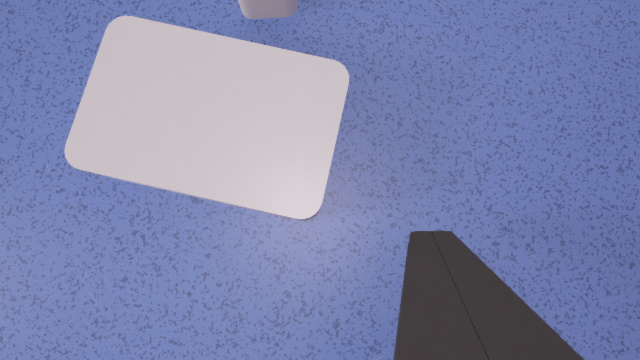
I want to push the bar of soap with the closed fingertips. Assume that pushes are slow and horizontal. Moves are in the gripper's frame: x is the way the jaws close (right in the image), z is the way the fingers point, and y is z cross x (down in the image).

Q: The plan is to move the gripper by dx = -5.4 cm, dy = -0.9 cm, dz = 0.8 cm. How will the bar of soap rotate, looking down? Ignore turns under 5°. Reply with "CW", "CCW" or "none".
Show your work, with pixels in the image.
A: The push goes from (427, 237) to (266, 205).
In the image, it goes mostly left.
The center of mass is at (220, 124). Projected to the push's height, it's at (213, 117).
The push's line passes below the center of mass.
Pushing left, below the center of mass, turns it clockwise.
Answer: CW

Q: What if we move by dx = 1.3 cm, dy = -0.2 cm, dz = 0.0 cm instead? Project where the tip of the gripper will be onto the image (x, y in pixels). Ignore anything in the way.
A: (466, 233)

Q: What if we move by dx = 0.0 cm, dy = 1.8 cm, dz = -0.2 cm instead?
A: (420, 277)

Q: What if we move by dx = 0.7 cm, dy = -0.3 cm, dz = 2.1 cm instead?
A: (430, 193)
